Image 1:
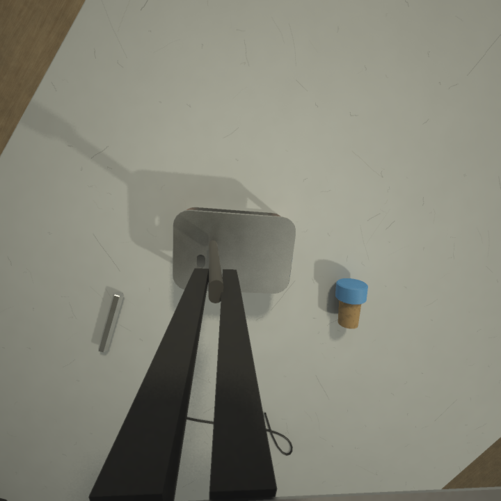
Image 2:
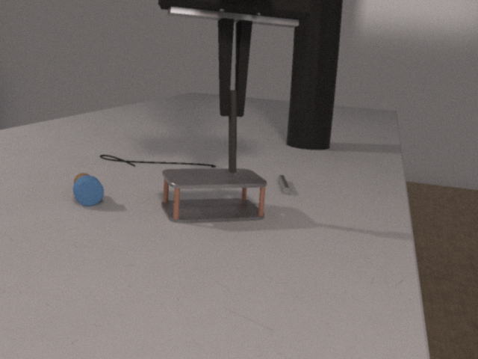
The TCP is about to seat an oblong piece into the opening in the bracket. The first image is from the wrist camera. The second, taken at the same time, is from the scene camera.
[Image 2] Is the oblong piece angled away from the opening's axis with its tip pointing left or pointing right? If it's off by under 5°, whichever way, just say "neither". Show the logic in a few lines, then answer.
Tip at (232, 171)
50 mm back along its center line: (232, 118)
If it were straight, that would be at (235, 118)
The difference has a component of 3.3 px left
At about 1.09 px/mm, that's 3.3 / 1.09 = 3.0 mm
Its tail end leans asin(3.0 / 50) = 3° that way, so its tip points right
Answer: neither
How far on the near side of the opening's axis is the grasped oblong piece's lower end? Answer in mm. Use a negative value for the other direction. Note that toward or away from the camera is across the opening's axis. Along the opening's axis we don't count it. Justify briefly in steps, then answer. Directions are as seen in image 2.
Image 2: tip at (232, 171), opening at (236, 174)
Image 1: tip at (212, 247), opening at (200, 261)
Let g be the gap along the axis, d the offset away from image 2's camera, and s the offset to the right in image 2
s ≈ -4.3 mm
In image 2 it looks 1.8 mm out along the axis: 0.97 g + 0.23 d = 1.8
In image 1 it looks -12.6 mm out along the axis: 0.31 g + 0.95 d - 0.05 s = -12.6
Solving: g = 5.5 mm, d = -15.3 mm
Answer: +15.3
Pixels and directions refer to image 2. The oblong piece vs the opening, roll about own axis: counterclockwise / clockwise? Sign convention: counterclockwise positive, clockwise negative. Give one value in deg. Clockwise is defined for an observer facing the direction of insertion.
+1
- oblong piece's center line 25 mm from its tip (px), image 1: (213, 256)
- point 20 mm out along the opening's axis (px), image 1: (197, 270)
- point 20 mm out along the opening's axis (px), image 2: (238, 153)
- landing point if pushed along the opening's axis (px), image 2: (232, 177)
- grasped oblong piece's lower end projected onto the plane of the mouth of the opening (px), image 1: (213, 245)
